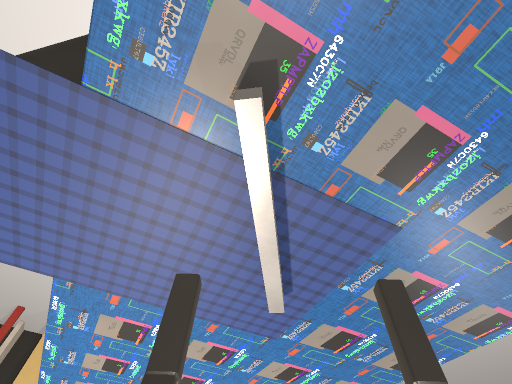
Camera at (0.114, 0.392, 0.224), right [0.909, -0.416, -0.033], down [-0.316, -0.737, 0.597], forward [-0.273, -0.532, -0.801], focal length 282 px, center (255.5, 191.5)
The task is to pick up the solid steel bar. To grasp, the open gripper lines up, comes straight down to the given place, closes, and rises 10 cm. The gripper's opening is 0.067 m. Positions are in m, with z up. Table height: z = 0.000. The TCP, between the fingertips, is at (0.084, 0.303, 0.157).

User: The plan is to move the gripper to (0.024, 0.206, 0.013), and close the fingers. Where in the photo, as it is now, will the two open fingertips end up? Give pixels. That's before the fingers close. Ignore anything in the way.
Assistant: (225, 229) and (290, 231)

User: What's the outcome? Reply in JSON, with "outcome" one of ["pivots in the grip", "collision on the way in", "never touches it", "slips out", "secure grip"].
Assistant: {"outcome": "secure grip"}

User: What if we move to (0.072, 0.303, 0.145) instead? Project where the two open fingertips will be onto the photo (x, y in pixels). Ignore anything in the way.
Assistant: (181, 263) and (336, 267)

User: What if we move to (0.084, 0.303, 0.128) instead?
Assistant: (212, 228) and (356, 231)
